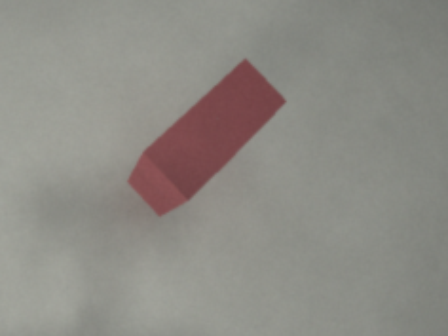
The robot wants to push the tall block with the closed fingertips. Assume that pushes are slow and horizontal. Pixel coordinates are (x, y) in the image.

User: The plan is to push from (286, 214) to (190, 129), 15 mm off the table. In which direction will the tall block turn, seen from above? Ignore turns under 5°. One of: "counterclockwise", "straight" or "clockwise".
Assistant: counterclockwise
